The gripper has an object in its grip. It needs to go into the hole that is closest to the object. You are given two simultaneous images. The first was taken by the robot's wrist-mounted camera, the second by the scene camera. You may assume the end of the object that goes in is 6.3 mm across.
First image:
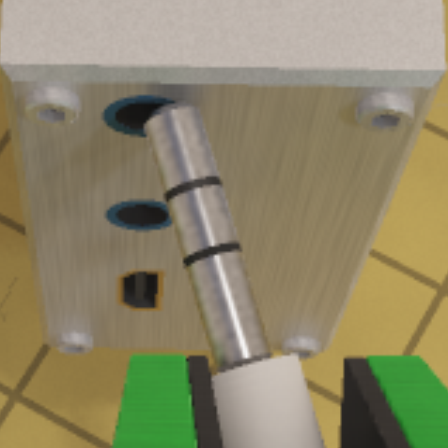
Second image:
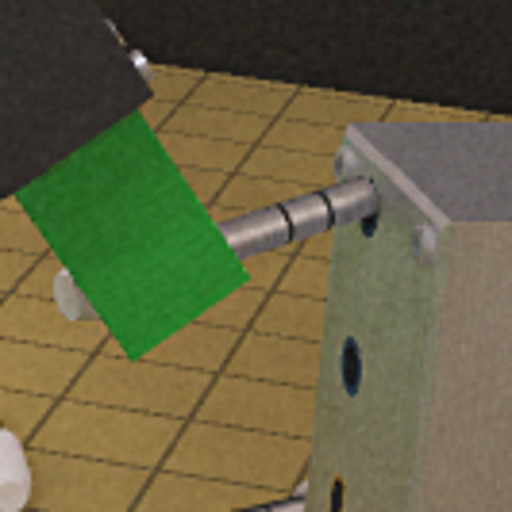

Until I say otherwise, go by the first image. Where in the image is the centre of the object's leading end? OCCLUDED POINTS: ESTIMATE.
[168, 110]

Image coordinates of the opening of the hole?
[145, 116]

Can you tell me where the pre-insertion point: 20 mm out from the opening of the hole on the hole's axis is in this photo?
[141, 282]

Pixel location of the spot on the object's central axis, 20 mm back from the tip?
[220, 282]

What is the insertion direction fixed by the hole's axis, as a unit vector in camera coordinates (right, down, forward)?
[0.03, -0.96, 0.29]

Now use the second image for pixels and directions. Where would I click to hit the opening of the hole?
[368, 207]

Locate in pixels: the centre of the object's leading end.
[370, 194]

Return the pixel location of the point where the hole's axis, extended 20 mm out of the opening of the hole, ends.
[245, 209]

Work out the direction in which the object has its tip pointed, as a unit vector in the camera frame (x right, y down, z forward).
[0.81, -0.25, 0.53]

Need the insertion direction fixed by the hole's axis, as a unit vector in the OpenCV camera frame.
[0.94, 0.00, 0.33]

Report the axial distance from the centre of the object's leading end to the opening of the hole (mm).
0.9

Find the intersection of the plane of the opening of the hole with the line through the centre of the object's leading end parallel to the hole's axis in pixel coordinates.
[375, 194]

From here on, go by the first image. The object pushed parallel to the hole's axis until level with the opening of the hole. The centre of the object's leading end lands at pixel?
[169, 103]

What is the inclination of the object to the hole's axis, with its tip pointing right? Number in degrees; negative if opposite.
-17

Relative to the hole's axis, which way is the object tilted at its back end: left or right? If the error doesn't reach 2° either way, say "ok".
right

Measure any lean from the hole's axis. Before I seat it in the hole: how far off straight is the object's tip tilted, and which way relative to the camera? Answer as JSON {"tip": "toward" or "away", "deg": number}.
{"tip": "toward", "deg": 11}

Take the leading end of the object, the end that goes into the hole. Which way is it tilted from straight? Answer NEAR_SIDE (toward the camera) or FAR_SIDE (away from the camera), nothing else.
NEAR_SIDE

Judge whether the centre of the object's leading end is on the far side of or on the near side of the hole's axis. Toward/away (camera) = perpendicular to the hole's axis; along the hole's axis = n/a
near side

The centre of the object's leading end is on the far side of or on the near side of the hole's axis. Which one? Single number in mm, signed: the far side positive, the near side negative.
-3.1

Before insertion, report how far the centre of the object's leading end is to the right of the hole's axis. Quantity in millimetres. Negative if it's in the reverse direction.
+2.6

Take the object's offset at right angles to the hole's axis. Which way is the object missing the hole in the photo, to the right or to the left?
It's missing it to the right.
